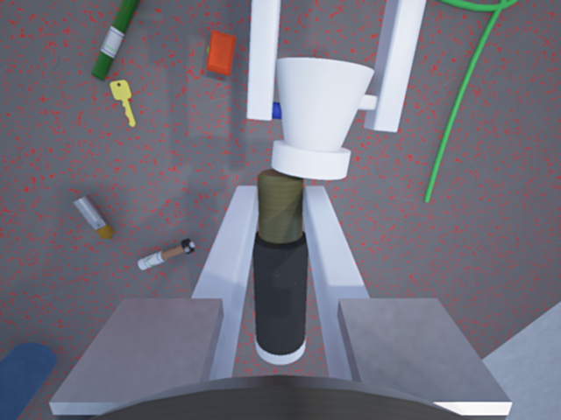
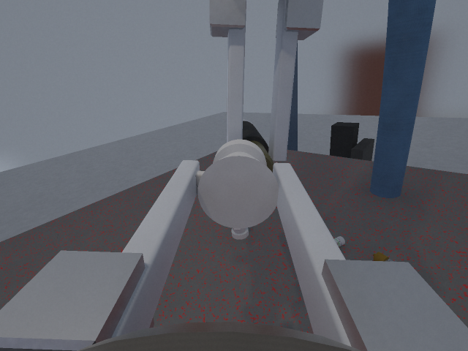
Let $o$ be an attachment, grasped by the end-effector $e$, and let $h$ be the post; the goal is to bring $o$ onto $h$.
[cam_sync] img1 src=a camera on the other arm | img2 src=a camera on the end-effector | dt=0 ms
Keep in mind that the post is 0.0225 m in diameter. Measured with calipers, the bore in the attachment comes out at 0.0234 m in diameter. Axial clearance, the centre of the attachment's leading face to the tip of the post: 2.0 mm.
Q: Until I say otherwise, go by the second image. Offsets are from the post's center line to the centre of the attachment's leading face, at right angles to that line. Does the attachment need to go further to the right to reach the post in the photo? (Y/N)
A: Y
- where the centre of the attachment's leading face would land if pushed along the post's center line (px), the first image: x=308, y=174
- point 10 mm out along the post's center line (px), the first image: x=280, y=151
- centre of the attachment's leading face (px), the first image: x=308, y=169
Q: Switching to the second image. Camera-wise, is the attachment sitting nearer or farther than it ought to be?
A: nearer
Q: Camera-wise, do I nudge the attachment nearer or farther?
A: farther
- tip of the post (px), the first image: x=280, y=172
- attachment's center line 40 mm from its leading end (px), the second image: x=238, y=192
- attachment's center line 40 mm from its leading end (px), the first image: x=322, y=74
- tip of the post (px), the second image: x=258, y=168
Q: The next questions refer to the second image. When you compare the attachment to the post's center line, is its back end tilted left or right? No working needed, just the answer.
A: left
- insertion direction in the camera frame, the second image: [-0.07, -0.39, 0.92]
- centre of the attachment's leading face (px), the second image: x=239, y=164
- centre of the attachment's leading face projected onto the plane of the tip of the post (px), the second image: x=239, y=163
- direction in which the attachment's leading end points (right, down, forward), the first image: [-0.11, 0.93, 0.34]
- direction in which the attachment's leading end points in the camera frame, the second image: [0.04, -0.39, 0.92]
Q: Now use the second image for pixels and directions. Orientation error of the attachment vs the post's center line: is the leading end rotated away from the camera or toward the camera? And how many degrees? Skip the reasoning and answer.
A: away, 2.4 deg
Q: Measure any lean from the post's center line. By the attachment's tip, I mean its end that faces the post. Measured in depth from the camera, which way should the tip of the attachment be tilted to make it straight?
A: Toward the camera
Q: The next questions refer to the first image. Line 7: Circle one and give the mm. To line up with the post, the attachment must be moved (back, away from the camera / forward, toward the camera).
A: Back, away from the camera, 3.2 mm
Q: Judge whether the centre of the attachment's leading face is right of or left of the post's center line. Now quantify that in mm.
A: right, 13.1 mm
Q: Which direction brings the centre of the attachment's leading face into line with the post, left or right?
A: left
